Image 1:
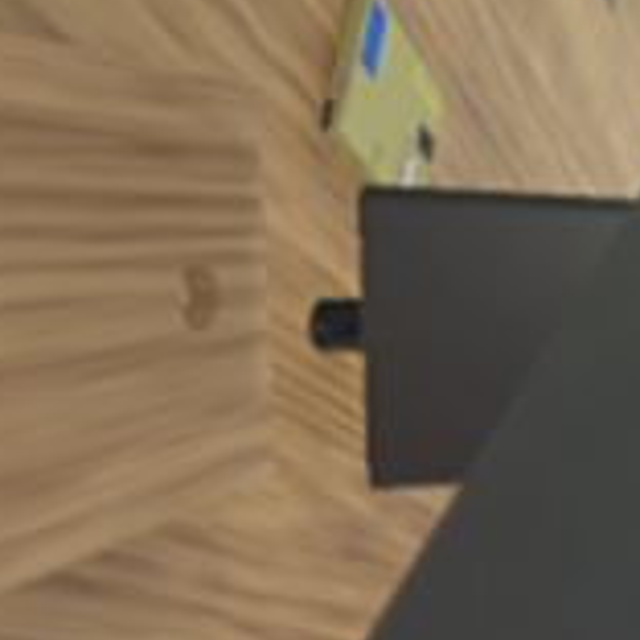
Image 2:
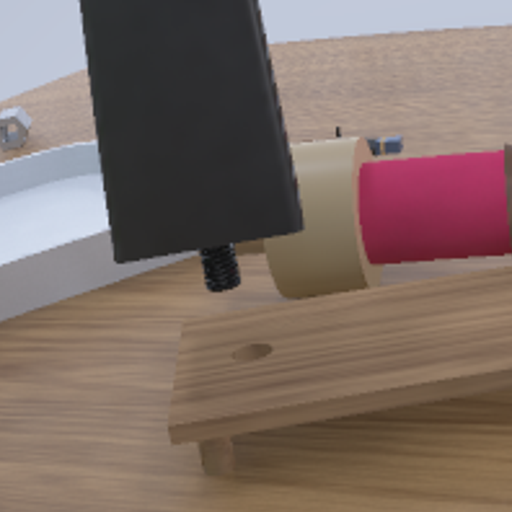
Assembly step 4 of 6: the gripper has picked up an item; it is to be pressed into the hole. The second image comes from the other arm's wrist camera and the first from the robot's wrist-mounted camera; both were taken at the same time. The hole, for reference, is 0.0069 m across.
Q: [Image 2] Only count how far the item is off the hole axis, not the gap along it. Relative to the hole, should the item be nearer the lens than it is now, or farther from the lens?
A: Nearer

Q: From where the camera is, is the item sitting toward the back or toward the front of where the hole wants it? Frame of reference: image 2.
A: back

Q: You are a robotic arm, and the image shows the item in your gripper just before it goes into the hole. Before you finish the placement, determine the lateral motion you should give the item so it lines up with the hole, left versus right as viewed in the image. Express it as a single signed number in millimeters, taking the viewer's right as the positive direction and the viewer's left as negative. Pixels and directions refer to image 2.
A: +2.5 mm
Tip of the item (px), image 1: [321, 325]
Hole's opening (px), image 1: [199, 297]
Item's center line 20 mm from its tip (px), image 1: [513, 325]
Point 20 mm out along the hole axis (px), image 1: [396, 297]
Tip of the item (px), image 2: [223, 285]
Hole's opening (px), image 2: [252, 352]
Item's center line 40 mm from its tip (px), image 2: [179, 40]
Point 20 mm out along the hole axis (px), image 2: [230, 234]
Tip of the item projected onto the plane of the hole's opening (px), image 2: [236, 347]
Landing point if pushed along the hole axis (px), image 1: [216, 325]

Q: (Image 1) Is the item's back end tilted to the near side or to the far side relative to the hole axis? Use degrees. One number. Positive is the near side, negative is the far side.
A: 0
